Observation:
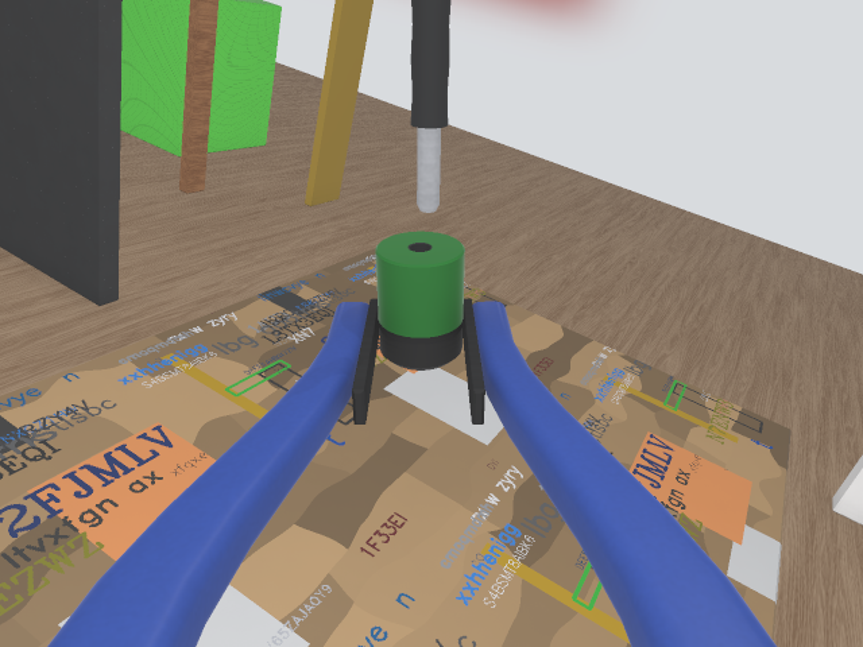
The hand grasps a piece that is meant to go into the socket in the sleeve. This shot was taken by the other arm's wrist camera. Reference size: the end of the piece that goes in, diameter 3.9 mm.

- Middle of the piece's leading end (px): [428, 210]
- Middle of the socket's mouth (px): [420, 247]
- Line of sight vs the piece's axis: 72 degrees
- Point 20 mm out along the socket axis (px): [419, 144]
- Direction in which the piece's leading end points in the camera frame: [-0.02, 0.89, 0.46]
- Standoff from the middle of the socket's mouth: 11.3 mm
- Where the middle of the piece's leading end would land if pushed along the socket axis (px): [428, 270]
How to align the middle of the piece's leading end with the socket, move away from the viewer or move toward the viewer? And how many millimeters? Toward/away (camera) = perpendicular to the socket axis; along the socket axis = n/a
Away, 10.6 mm
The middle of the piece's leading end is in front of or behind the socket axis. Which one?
In front
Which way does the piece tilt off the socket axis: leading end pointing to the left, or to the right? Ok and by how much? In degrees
Left, 1 degree
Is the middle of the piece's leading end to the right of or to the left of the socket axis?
Right
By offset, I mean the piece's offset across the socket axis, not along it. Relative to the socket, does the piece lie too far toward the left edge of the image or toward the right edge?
It lies too far toward the right edge.
